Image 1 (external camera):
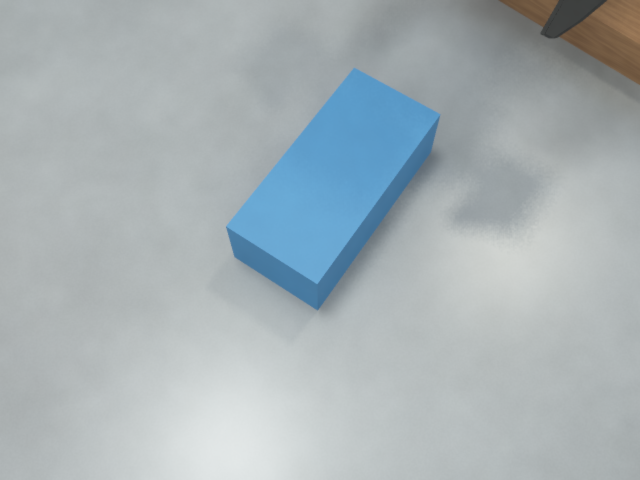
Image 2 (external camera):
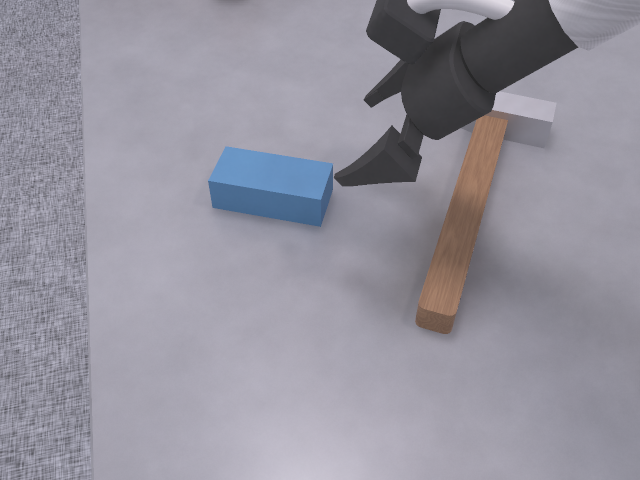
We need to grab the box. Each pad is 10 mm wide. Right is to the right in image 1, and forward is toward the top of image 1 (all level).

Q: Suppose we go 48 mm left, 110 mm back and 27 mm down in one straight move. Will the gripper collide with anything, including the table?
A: No
